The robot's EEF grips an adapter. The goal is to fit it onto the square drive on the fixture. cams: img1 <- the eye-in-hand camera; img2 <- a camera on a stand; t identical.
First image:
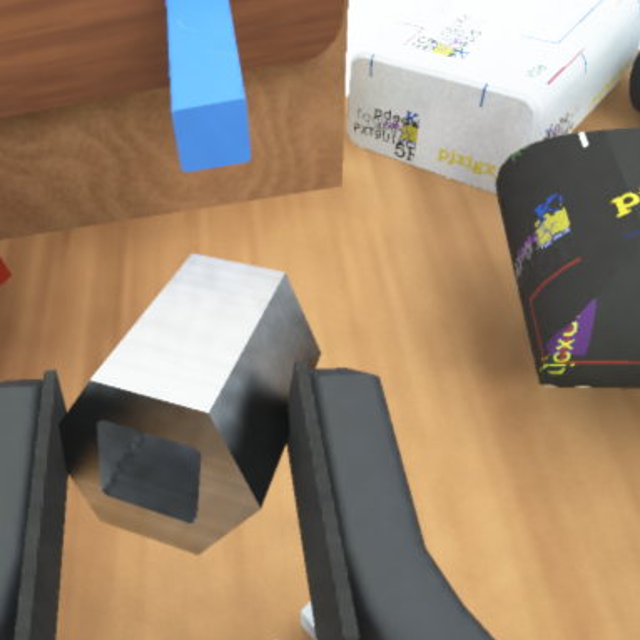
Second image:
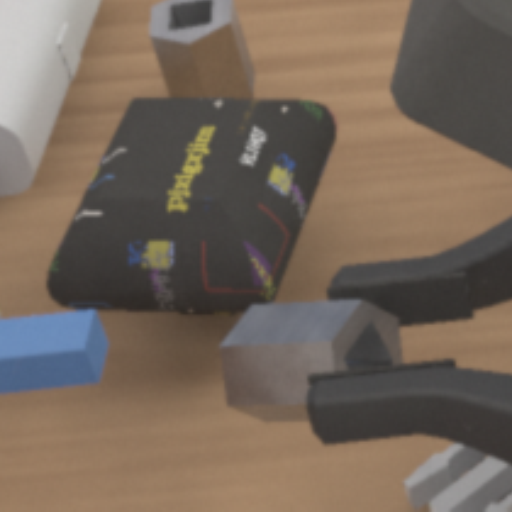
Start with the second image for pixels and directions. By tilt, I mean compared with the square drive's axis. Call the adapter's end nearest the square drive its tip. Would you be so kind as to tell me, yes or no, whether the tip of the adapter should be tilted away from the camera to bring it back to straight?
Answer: No
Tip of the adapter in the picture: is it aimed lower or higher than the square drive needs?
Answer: higher
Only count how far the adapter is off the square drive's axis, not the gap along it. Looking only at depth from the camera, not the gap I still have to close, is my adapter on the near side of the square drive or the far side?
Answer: It's on the far side.
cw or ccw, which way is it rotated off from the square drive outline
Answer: cw
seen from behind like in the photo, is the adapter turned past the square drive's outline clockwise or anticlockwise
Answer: clockwise
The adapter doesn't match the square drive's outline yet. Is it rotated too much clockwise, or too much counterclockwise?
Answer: It's rotated too much clockwise.
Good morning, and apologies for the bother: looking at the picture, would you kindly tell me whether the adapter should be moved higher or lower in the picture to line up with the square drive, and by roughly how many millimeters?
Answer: Higher, by 6 mm
